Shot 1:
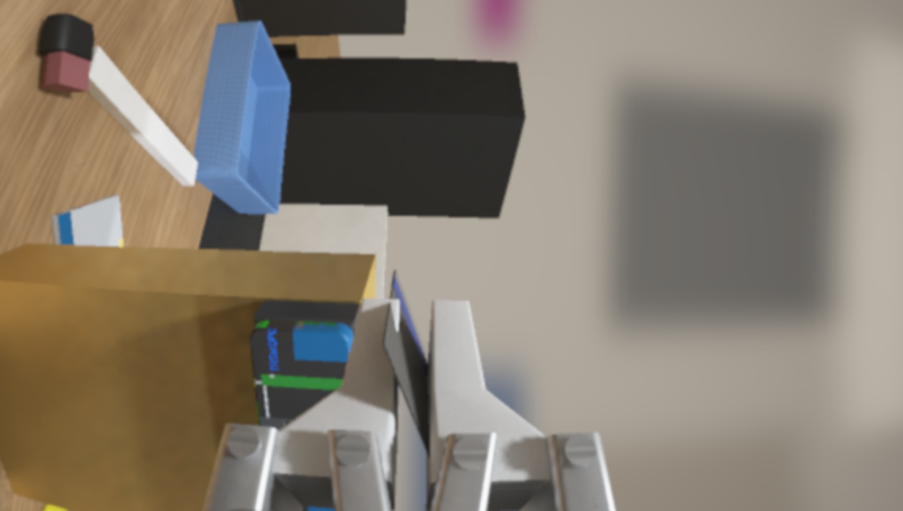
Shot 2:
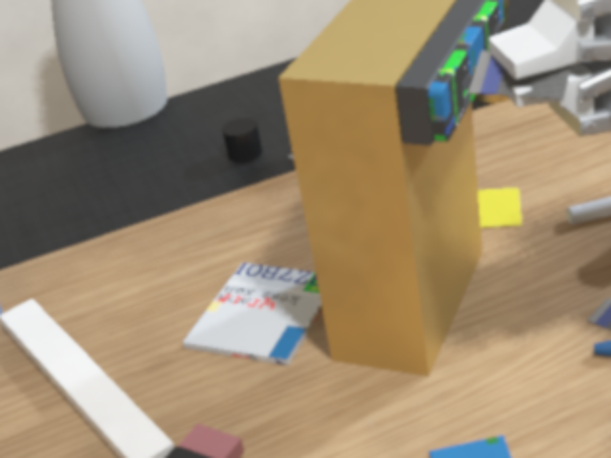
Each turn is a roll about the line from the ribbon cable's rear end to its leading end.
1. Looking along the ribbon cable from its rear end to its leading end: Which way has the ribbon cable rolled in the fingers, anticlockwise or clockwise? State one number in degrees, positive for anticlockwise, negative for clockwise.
20
